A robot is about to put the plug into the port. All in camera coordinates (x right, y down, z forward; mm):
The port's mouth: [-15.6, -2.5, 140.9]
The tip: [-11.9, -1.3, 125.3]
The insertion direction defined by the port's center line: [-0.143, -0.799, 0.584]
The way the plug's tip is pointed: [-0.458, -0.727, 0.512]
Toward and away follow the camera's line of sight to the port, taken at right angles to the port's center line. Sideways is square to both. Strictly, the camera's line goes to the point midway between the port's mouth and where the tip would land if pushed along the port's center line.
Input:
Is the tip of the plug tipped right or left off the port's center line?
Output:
Left

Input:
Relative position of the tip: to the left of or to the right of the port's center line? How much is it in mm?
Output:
2.0 mm right

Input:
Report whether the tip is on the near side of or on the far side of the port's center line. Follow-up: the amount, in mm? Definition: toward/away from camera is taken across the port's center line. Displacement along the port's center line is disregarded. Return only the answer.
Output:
11.9 mm to the near side

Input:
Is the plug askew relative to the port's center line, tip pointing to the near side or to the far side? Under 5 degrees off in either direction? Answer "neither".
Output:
neither
